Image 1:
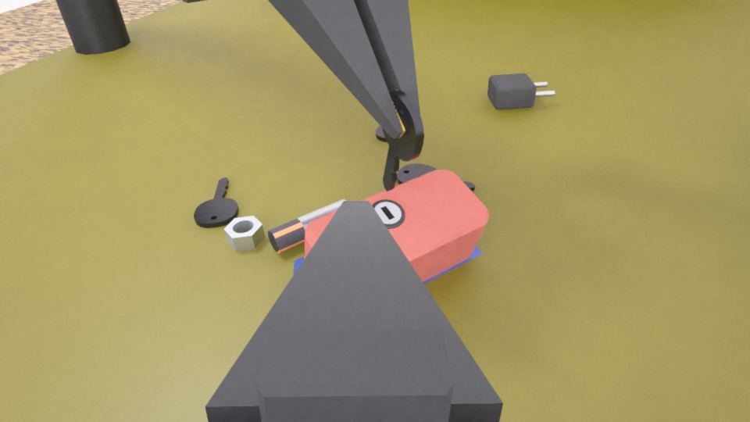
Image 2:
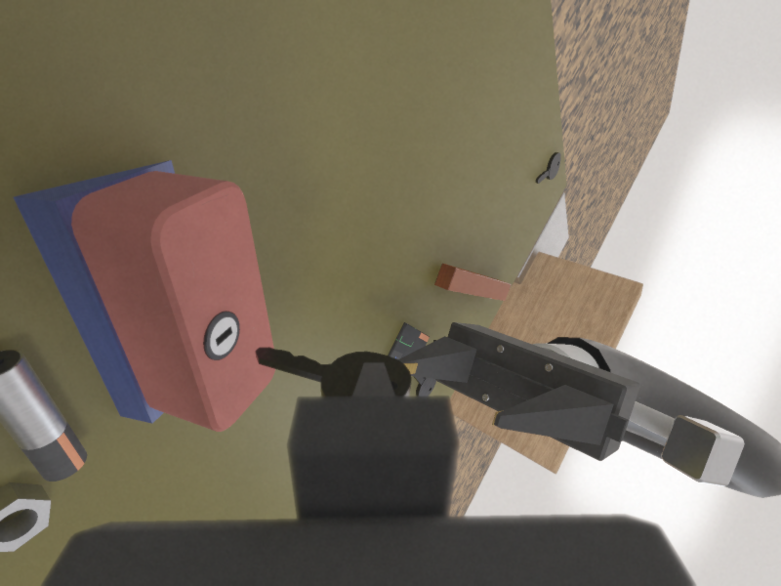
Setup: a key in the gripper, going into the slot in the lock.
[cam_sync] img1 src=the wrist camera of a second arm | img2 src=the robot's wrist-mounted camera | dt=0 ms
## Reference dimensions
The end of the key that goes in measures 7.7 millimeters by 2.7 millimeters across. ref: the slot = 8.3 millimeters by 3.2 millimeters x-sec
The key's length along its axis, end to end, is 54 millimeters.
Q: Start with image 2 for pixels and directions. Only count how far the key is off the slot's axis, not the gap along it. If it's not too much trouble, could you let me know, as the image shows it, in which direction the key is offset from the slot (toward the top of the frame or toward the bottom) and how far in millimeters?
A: Toward the bottom of the frame, 2 mm
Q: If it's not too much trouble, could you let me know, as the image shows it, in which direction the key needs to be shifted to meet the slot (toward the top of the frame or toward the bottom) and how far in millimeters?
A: Toward the top of the frame, 2 mm
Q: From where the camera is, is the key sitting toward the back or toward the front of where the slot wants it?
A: front
